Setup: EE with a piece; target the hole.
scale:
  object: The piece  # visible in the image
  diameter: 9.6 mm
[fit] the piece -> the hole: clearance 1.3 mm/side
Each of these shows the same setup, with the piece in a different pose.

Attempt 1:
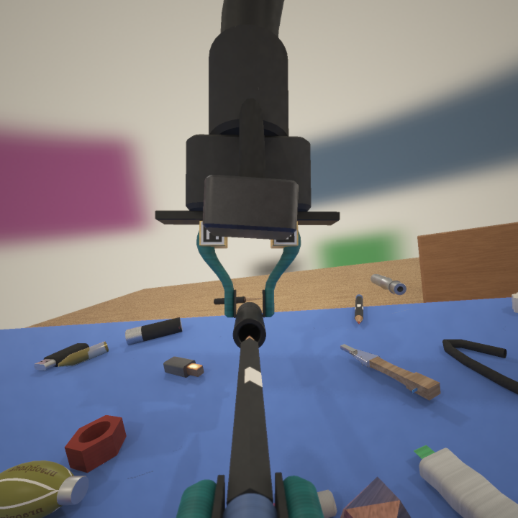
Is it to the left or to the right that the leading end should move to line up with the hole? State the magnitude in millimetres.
0.0 mm
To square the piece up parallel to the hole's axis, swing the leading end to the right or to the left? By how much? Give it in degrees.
0 deg
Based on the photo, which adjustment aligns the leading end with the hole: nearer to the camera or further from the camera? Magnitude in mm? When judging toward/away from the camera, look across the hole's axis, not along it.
0.0 mm
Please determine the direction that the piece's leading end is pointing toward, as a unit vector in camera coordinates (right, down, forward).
[-0.05, -0.06, 1.00]

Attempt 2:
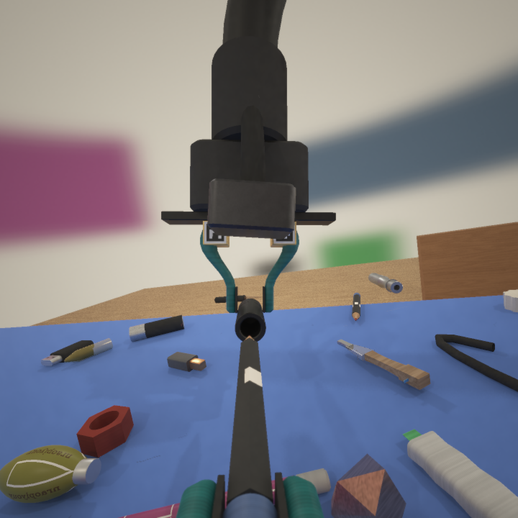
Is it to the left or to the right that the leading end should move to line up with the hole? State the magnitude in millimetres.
right, 0.6 mm
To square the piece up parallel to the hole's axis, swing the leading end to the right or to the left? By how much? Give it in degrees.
0 deg
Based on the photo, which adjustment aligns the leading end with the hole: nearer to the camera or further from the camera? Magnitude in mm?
nearer, 0.8 mm
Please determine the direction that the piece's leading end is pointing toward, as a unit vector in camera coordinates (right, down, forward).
[-0.05, -0.06, 1.00]
